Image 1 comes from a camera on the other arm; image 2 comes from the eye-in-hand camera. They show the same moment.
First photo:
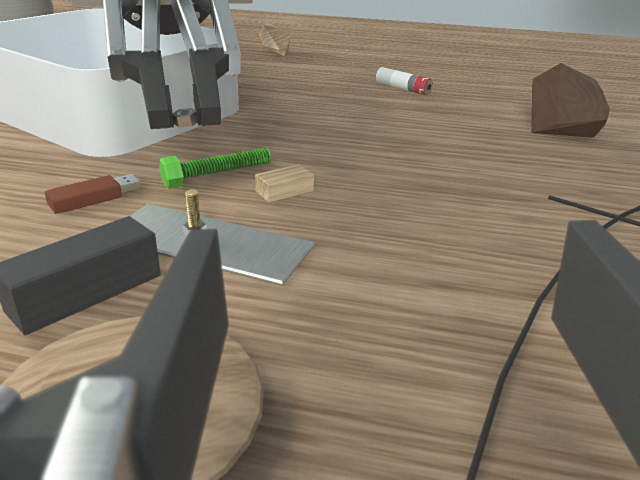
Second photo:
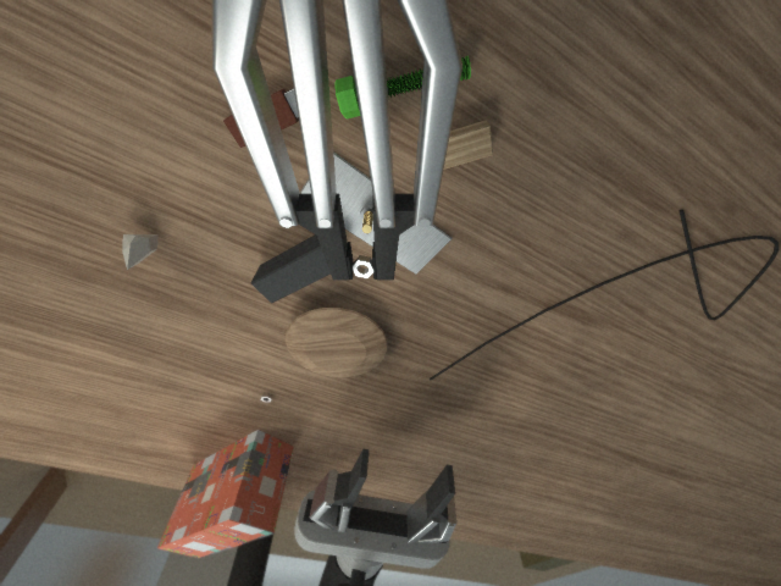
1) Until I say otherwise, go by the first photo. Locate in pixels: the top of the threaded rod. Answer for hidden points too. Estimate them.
(191, 192)
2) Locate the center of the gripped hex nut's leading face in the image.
(186, 123)
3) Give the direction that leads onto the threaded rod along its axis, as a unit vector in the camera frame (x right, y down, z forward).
[-0.03, 0.86, 0.51]
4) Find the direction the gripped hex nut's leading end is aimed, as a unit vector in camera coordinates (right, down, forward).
[0.08, 0.83, 0.55]
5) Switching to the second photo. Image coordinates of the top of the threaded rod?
(367, 229)
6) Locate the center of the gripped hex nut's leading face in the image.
(364, 263)
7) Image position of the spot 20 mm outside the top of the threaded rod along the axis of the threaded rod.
(365, 247)
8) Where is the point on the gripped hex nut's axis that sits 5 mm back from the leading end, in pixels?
(362, 269)
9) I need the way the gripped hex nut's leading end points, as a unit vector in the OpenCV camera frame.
[0.12, -0.64, 0.76]
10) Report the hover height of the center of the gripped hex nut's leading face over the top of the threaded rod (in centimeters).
3.39
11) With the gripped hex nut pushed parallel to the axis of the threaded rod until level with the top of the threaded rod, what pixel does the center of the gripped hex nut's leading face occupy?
(368, 230)
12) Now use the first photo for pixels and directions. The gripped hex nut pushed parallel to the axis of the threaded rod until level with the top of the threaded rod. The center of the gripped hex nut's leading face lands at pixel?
(192, 192)
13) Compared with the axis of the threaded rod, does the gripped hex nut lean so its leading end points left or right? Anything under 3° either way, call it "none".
Right
